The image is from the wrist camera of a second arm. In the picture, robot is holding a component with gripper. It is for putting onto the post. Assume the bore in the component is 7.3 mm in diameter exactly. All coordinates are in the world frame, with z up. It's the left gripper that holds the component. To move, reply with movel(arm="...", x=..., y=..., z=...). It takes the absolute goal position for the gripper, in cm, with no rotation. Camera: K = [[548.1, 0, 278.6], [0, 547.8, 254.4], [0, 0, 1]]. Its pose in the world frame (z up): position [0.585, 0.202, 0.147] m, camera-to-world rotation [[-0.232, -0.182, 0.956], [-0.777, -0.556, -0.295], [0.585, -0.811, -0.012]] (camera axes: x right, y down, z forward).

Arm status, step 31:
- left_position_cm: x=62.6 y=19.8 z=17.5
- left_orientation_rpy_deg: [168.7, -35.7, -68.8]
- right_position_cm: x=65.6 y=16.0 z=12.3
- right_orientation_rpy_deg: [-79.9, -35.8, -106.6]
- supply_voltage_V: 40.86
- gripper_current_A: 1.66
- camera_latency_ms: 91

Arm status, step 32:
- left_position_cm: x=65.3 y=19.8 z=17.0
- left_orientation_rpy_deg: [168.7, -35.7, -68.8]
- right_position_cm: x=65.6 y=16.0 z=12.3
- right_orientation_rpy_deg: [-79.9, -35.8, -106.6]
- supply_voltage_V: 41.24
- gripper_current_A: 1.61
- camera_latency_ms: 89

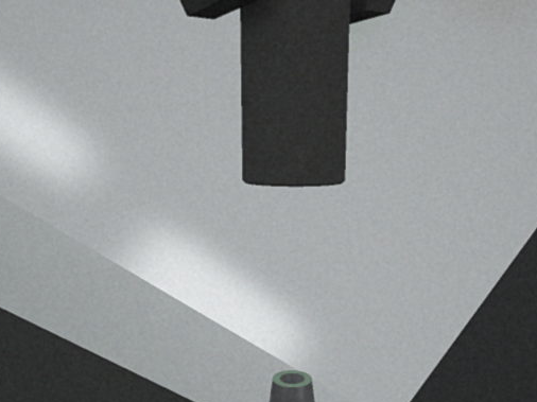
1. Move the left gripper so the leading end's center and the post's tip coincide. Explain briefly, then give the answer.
Now at x=65.3 y=19.8 z=17.0
Move by x=0.1 y=-1.6 z=-2.1
x: 65.3 + 0.1 = 65.4
y: 19.8 - 1.6 = 18.2
z: 17.0 - 2.1 = 14.9
Final answer: movel(arm="left", x=65.4, y=18.2, z=14.9)
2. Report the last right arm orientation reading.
[-79.9, -35.8, -106.6]
